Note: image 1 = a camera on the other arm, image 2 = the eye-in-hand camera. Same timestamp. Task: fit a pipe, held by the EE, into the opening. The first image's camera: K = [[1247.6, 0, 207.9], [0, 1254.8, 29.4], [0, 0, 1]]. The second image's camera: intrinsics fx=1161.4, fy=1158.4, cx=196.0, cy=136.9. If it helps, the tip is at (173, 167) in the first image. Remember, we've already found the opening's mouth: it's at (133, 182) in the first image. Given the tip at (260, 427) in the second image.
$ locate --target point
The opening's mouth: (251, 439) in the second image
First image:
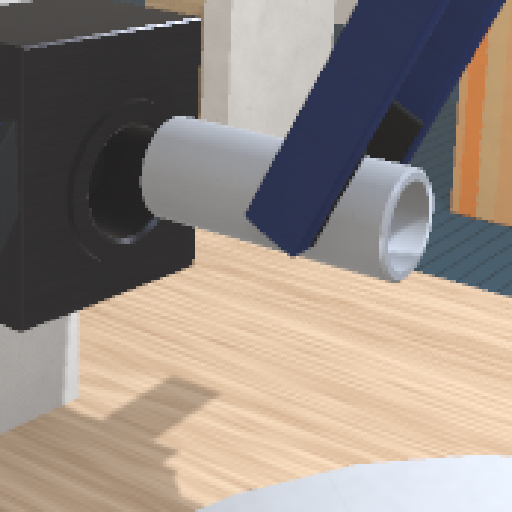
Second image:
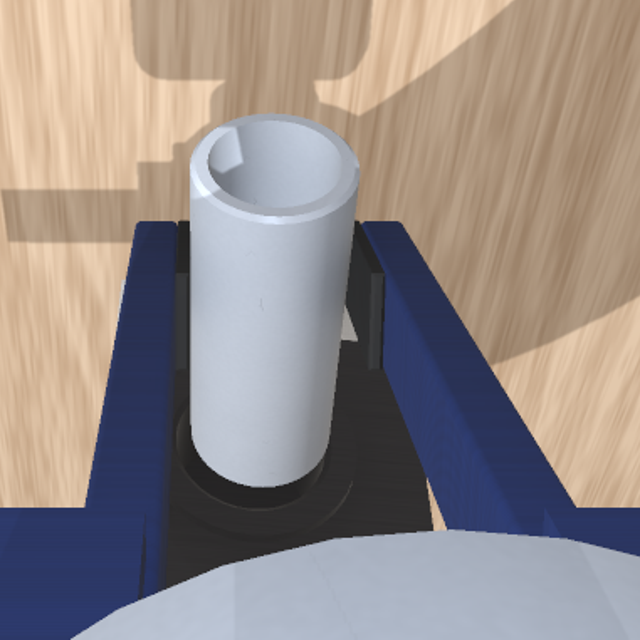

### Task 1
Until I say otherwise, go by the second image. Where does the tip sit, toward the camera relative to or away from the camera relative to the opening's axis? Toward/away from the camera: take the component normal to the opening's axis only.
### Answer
toward
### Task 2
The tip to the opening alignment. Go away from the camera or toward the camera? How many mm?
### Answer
away, 6.4 mm
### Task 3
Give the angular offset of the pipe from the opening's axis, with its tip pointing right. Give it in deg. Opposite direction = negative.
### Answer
6
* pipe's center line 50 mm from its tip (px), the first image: (367, 215)
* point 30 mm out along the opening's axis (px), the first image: (230, 212)
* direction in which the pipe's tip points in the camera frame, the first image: [-0.82, -0.14, 0.56]
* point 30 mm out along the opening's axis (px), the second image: (275, 330)
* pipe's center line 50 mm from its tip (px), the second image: (272, 213)
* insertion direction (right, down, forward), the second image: [-0.10, 0.77, 0.63]
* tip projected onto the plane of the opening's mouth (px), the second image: (250, 469)
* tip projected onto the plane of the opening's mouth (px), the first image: (134, 155)
